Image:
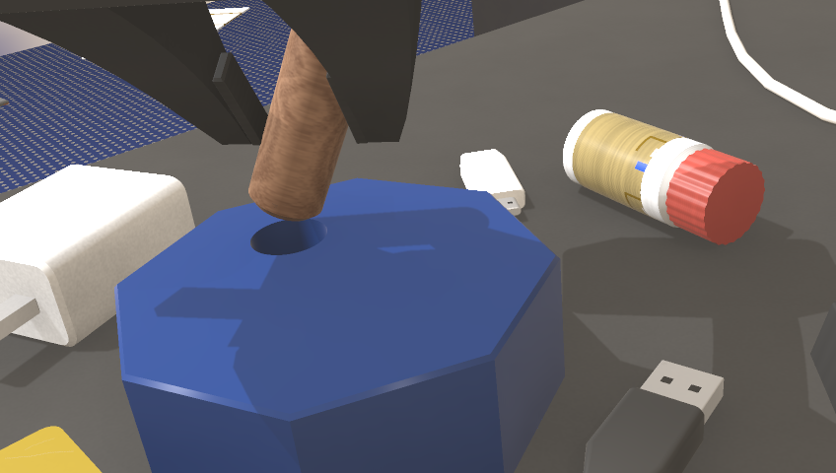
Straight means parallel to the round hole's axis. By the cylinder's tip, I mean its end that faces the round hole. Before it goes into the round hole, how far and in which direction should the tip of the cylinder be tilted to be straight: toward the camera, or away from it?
5.9° toward the camera
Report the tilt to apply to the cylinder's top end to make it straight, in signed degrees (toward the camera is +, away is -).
-5.9°
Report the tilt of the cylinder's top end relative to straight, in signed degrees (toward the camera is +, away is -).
+5.9°
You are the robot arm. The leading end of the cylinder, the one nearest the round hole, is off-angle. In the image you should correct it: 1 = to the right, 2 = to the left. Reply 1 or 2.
1
